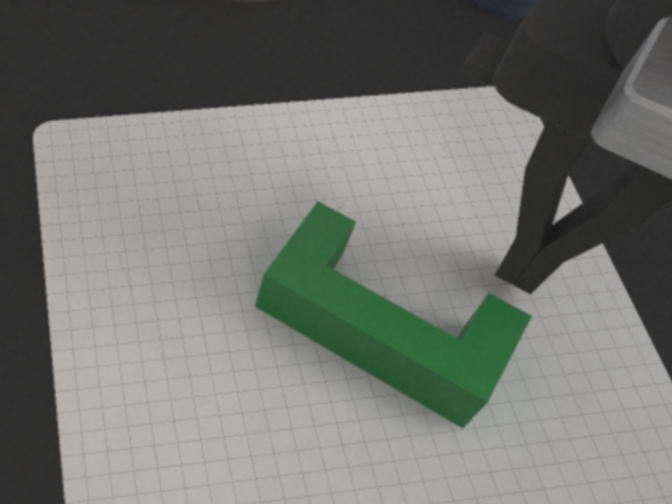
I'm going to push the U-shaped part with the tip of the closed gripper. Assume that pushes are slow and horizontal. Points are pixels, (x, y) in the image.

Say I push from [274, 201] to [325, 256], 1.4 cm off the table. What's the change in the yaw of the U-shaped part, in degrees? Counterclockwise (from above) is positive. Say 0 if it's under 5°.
0
